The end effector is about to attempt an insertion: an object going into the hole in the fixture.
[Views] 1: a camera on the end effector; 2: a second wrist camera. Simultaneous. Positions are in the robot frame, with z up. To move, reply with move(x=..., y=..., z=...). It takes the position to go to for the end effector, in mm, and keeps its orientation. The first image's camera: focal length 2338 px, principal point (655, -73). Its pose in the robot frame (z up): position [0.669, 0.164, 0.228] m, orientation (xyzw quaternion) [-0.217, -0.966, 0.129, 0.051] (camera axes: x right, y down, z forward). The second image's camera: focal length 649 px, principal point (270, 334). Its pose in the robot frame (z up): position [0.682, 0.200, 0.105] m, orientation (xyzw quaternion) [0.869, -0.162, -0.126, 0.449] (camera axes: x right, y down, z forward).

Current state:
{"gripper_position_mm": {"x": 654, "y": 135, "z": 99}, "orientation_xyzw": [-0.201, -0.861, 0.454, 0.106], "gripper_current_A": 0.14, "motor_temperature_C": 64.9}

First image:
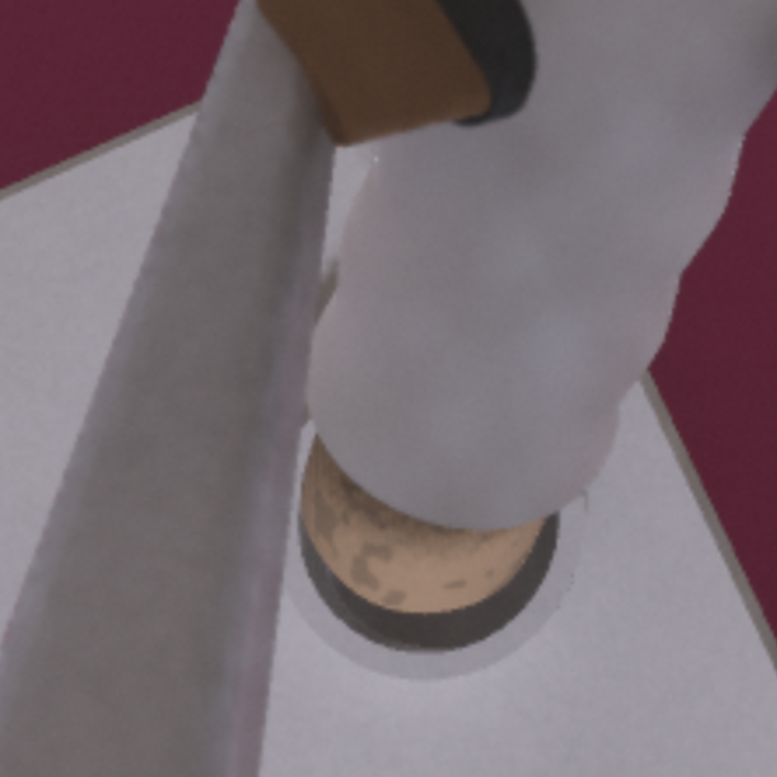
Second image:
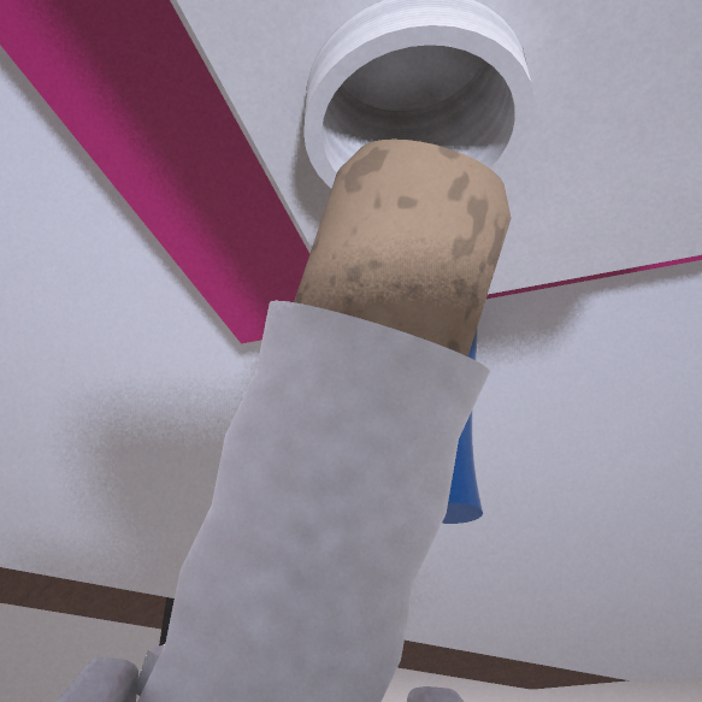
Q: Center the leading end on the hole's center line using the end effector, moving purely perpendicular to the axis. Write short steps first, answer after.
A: Now at {"x": 654, "y": 135, "z": 99}
Move by {"x": -1, "y": 0, "z": 0}
x: 654 - 1 = 653
y: 135 + 0 = 135
z: 99 + 0 = 99
=> move(x=653, y=135, z=99)
